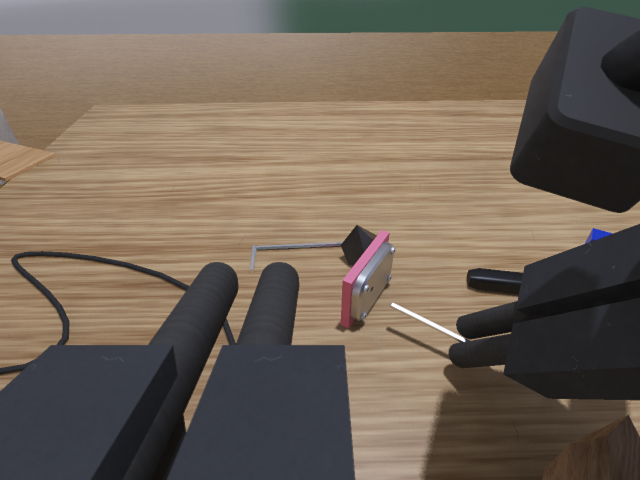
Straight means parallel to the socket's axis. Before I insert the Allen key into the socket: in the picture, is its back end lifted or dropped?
Dropped
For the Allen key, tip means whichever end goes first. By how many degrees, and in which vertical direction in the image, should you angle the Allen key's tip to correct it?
4° down
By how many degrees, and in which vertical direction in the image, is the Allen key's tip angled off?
4° up
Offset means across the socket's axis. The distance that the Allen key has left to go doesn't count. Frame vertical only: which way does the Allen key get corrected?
Toward the top
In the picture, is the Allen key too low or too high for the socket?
It's too low in the picture.
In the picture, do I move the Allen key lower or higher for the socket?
Move it higher in the picture.
